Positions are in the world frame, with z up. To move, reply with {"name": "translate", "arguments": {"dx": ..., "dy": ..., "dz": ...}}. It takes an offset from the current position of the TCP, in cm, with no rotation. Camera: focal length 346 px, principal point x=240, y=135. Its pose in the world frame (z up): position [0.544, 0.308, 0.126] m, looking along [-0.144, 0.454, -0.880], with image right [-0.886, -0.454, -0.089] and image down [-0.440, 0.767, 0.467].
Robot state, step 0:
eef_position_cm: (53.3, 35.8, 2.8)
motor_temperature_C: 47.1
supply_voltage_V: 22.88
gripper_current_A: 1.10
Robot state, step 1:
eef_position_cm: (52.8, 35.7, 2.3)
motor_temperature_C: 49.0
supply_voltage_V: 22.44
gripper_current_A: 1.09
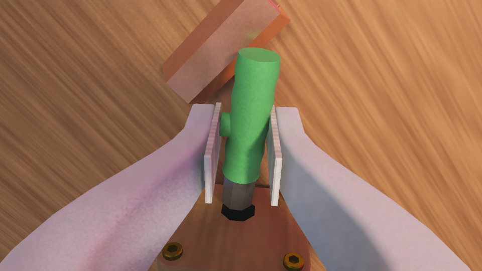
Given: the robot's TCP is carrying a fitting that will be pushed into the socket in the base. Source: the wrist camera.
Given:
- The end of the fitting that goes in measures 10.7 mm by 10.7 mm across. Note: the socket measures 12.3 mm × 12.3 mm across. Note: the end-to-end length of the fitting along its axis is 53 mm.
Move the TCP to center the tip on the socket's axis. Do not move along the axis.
{"name": "translate", "arguments": {"dx": 0.0, "dy": 0.0, "dz": -0.3}}
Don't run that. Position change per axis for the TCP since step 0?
(-0.5, -0.1, -0.5)
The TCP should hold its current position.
{"name": "translate", "arguments": {"dx": 0.0, "dy": 0.0, "dz": 0.0}}
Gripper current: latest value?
1.09 A
